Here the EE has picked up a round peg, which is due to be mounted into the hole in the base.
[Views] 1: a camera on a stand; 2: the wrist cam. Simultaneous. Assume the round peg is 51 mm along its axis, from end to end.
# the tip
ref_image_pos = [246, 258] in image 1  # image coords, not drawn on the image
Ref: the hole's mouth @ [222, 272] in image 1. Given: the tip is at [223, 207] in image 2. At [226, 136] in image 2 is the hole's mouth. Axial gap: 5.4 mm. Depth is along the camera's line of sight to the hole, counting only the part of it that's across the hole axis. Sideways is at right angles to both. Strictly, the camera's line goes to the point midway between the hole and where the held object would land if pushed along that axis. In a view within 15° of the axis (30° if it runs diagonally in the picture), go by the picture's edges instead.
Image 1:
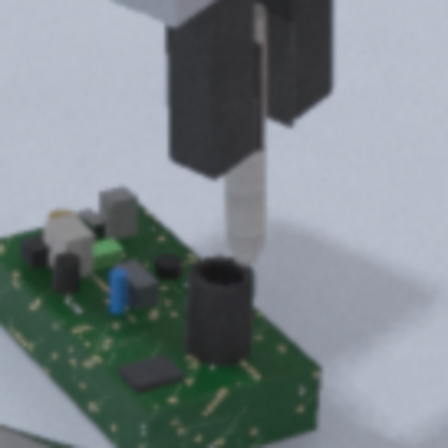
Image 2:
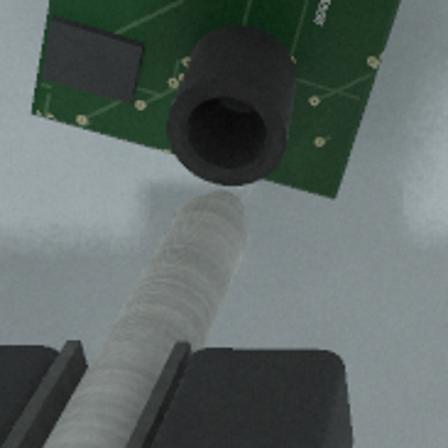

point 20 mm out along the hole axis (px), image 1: [228, 174]
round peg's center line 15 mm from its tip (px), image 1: [245, 188]
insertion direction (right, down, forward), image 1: [-0.01, 0.90, 0.43]
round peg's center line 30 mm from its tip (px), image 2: [131, 391]
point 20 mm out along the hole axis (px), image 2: [199, 233]
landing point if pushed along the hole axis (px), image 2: [229, 183]
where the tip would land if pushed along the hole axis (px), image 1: [245, 284]

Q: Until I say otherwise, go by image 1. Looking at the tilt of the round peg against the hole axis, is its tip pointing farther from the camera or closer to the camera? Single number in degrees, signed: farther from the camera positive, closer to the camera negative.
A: 6

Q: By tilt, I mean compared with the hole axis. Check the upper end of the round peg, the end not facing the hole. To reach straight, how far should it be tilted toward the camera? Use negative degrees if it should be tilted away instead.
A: -6°

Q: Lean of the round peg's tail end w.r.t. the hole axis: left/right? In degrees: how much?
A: left, 4 degrees

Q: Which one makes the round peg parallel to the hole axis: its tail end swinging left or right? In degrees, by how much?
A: right, 4 degrees

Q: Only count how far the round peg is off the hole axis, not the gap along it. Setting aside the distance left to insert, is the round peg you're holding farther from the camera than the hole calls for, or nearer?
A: Nearer

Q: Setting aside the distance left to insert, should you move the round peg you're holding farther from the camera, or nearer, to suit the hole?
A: Farther

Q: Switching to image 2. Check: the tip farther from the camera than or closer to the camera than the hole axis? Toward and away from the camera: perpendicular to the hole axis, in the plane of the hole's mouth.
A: farther

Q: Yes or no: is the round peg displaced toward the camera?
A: No
